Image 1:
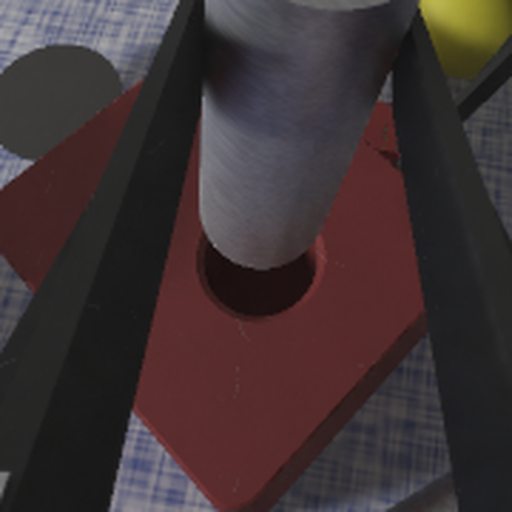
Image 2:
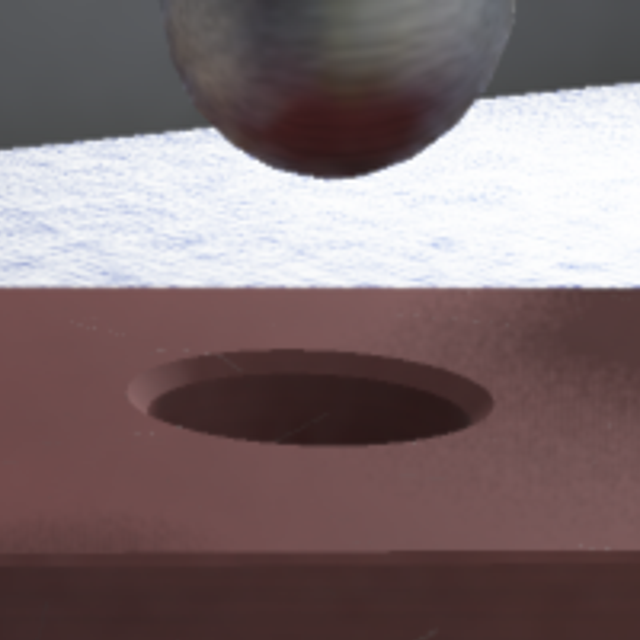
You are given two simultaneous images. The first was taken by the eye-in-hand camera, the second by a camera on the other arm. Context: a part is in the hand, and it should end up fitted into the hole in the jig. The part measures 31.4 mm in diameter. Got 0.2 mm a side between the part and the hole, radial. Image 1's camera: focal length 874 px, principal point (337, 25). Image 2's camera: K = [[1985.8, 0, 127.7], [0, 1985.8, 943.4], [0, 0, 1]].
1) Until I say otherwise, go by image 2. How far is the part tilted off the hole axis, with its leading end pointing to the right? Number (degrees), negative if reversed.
6
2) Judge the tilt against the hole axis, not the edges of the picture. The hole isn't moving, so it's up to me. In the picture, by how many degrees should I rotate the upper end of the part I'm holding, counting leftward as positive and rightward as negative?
-6°
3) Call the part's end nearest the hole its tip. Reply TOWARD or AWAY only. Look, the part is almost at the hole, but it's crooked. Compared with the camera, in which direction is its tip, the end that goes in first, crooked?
AWAY
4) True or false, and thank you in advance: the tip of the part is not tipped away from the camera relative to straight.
False
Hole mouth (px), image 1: (260, 256)
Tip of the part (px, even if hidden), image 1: (259, 221)
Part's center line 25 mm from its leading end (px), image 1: (266, 188)
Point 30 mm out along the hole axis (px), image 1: (258, 217)
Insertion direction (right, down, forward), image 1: [-0.05, 0.55, 0.83]
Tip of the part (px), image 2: (343, 172)
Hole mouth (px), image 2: (309, 394)
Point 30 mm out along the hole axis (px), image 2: (328, 60)
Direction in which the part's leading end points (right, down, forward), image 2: [0.09, 0.84, 0.53]
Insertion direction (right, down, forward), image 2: [-0.01, 0.86, 0.50]
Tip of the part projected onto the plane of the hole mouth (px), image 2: (329, 398)
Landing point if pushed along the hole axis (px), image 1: (261, 248)
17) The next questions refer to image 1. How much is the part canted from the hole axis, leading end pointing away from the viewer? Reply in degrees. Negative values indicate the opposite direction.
4
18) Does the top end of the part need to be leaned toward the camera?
No
